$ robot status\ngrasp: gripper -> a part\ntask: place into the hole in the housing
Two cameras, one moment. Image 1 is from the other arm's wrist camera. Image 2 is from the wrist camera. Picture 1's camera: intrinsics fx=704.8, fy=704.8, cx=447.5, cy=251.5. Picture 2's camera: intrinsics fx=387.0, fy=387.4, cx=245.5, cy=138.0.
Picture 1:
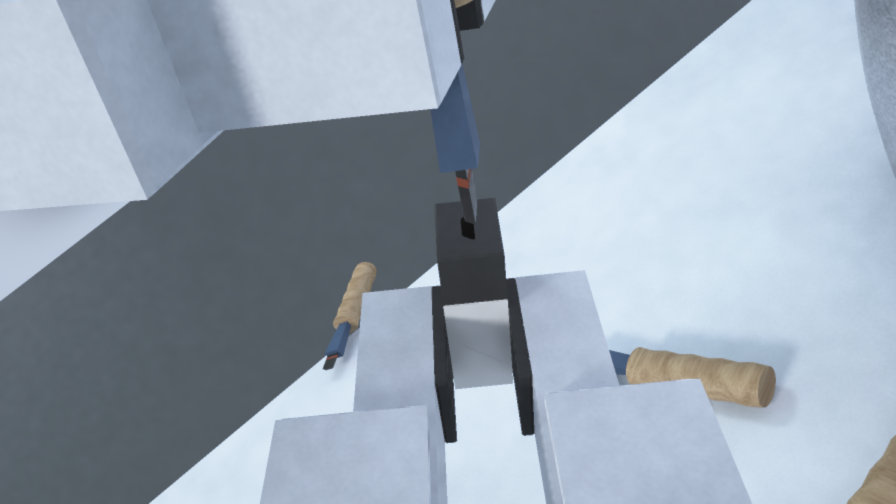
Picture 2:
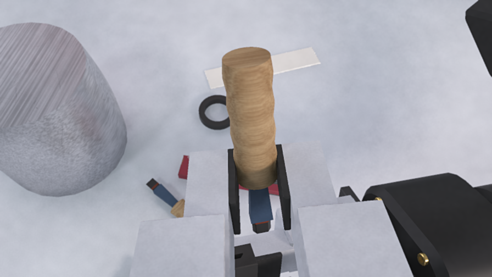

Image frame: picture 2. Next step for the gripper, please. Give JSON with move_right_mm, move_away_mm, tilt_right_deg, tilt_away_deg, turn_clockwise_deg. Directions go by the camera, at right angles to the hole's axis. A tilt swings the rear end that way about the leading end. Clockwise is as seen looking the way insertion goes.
{"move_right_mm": -11.0, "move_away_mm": -3.8, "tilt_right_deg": 5, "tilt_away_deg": 6, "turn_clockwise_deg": -5}
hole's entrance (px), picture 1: [467, 226]
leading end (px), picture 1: [471, 212]
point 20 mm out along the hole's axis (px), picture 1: [456, 120]
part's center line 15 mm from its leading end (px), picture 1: [453, 117]
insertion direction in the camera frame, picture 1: [0.10, 0.78, 0.61]
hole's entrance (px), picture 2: [234, 257]
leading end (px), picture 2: [262, 231]
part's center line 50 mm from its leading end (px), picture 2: [253, 131]
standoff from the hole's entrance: 10.8 mm
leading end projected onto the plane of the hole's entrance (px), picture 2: [261, 249]
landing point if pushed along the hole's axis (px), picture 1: [476, 269]
